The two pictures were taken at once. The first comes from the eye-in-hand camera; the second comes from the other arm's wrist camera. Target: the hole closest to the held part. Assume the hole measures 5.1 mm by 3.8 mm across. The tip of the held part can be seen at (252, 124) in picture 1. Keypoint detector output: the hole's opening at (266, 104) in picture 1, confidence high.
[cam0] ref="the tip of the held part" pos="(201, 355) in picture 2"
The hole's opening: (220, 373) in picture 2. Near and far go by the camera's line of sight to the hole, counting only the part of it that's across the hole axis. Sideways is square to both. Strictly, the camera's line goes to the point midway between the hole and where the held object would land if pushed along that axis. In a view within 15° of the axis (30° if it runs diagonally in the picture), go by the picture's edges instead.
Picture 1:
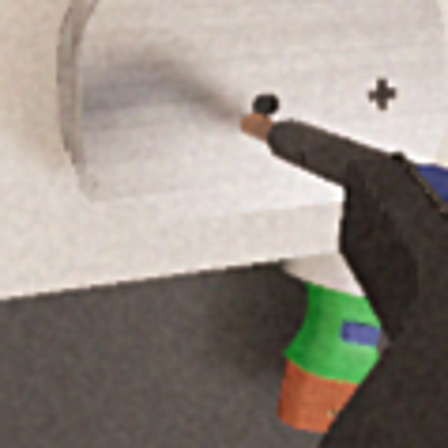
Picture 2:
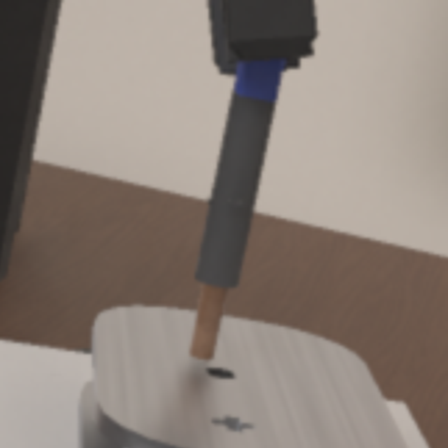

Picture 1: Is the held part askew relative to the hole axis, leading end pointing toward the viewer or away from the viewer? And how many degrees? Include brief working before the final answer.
If it were straight, the held part would be seen about 31° from end-on
It's seen about 30° from end-on
Its back end leans 31 - 30 = 1° toward the viewer, so its leading end points away from the viewer
Answer: 1 degree away
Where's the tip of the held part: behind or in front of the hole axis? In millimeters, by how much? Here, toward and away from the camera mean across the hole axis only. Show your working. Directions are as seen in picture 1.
Picture 1: leading end at (252, 124), hole at (266, 104)
Picture 2: leading end at (201, 355), hole at (220, 373)
Let g be the gap along the axis, d the offset away from picture 1's camera, and s the offset downward in picture 1
s ≈ 3.7 mm
In picture 1 it looks -1.1 mm out along the axis: 0.51 g + 0.86 d - 0.02 s = -1.1
In picture 2 it looks 1.9 mm out along the axis: 0.96 g - 0.27 d + 0.07 s = 1.9
Solving: g = 1.2 mm, d = -1.9 mm
Answer: 1.9 mm in front
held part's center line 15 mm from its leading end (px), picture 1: (304, 145)
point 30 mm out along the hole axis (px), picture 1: (389, 146)
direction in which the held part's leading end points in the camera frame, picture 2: [-0.22, 0.96, 0.17]
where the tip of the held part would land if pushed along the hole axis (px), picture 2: (199, 363)
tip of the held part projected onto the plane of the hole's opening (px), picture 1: (248, 123)
